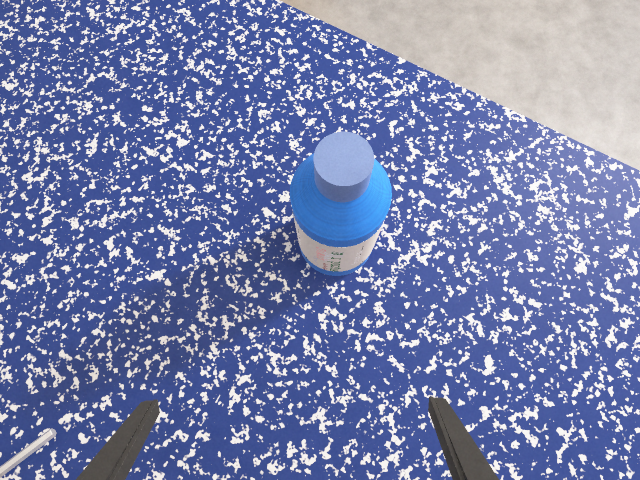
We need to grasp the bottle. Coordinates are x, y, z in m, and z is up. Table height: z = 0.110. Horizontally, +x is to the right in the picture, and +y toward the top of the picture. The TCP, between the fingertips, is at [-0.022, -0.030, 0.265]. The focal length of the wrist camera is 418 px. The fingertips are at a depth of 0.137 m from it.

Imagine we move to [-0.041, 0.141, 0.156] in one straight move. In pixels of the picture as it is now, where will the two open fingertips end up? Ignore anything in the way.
[218, 127] and [345, 126]

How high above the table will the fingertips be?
0.046 m

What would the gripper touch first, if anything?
The bottle
